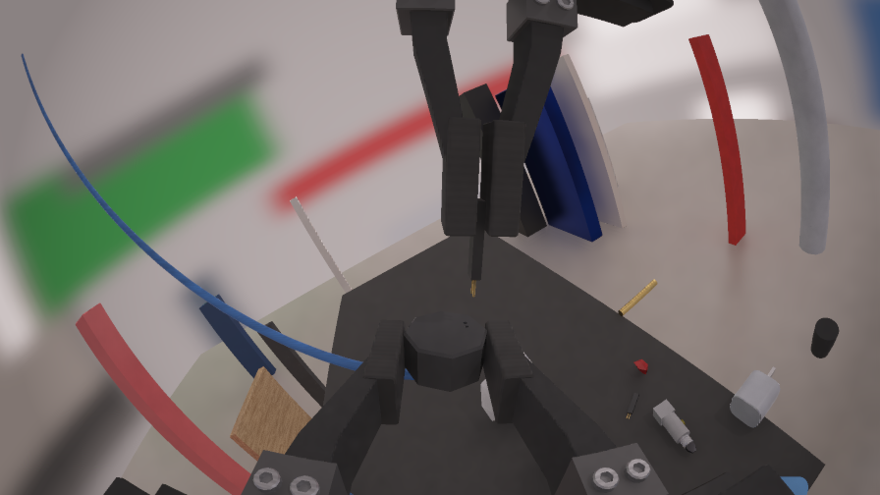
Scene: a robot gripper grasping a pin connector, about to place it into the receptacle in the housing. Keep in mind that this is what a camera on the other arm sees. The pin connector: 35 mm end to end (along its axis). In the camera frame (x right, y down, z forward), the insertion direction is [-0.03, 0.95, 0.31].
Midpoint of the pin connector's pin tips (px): [472, 294]
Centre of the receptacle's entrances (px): [465, 324]
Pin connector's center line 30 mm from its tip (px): [478, 213]
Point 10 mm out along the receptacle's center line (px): [467, 301]
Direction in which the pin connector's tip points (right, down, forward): [-0.03, 0.95, 0.31]
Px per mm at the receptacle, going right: 2.7
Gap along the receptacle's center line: 12.1 mm
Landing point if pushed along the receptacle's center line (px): [470, 323]
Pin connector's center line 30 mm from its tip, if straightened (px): [478, 213]
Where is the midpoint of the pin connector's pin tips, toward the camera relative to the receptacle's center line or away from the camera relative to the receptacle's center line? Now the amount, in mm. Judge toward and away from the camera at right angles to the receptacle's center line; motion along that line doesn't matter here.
Away, 1.4 mm
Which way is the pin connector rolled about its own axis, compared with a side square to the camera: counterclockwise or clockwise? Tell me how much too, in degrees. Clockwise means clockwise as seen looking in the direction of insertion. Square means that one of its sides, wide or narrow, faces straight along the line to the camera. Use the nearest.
Can't tell exactly from this view: somewhere between 5° clockwise and 43° counterclockwise. I'd look again from closer, or from another side.
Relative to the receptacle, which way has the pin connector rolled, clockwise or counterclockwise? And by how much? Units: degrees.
Can't tell exactly from this view: somewhere between 20° clockwise and 27° counterclockwise. I'd look again from closer, or from another side.
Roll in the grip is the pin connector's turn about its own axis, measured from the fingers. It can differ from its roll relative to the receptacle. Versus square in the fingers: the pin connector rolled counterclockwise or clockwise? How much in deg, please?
Can't tell exactly from this view: somewhere between 36° clockwise and 12° counterclockwise. I'd look again from closer, or from another side.
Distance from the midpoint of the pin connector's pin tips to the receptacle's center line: 2.2 mm
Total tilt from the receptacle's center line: 0°
